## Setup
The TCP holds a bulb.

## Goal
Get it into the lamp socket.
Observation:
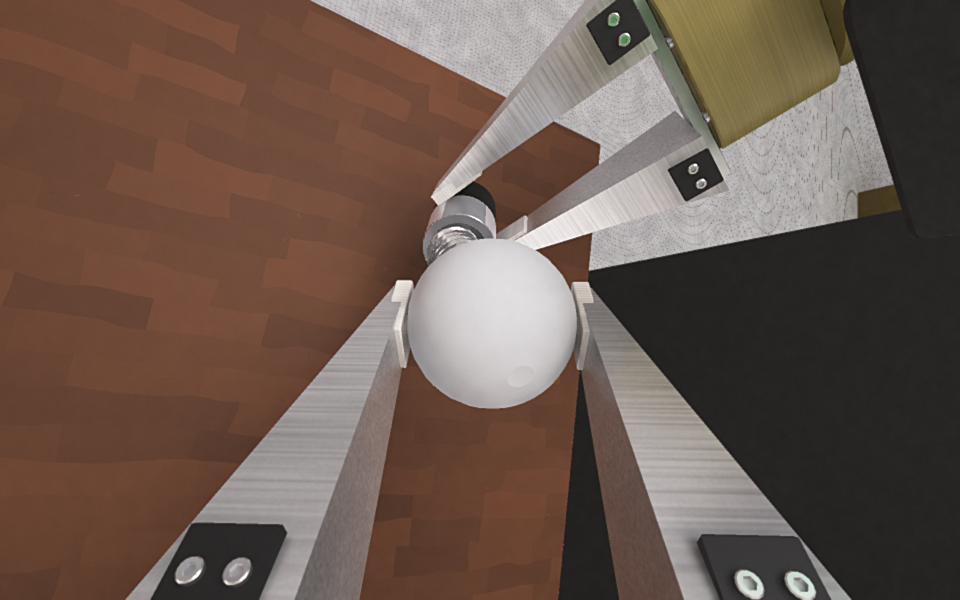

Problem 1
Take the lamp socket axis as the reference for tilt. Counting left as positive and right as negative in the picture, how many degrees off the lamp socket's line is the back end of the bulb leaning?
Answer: -18°
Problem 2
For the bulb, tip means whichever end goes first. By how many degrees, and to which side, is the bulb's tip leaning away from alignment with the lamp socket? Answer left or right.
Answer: 18 degrees, left
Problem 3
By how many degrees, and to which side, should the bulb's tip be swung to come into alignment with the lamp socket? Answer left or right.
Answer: 18 degrees, right
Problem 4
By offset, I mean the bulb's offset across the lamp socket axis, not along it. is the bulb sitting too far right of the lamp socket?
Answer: no
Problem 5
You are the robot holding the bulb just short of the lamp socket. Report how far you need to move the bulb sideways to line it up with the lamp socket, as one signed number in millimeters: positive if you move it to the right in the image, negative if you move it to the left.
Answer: +3 mm
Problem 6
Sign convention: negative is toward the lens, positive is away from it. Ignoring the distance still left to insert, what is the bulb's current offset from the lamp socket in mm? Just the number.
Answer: -1
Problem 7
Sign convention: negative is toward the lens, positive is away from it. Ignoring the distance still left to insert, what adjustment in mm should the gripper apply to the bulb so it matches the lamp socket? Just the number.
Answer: 1
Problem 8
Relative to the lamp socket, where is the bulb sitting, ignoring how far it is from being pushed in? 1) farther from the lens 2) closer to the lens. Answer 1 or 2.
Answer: 2
